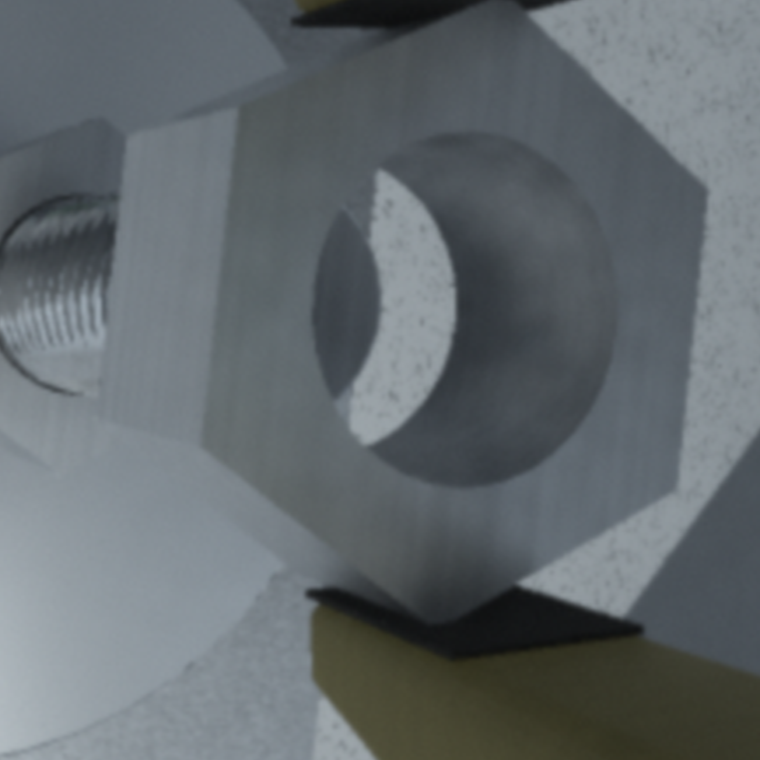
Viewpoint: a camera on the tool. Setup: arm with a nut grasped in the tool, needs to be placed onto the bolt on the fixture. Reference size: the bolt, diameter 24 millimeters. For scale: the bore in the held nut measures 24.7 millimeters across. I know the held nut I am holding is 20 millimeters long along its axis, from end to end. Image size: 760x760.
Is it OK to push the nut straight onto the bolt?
Yes. It's lined up and straight, so slide it straight on.
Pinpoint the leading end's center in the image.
[326, 305]
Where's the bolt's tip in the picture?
[272, 300]
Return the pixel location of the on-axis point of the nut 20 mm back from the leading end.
[468, 309]
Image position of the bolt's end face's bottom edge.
[268, 422]
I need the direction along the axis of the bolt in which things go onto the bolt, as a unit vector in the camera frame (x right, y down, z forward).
[-0.33, -0.02, 0.94]
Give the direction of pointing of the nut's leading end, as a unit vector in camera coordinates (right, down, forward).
[-0.33, -0.02, 0.94]
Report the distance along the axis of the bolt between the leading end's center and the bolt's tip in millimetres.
10.0 mm
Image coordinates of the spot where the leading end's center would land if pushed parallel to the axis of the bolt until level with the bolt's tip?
[272, 303]
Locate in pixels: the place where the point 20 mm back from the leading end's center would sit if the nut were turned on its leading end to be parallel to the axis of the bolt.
[468, 309]
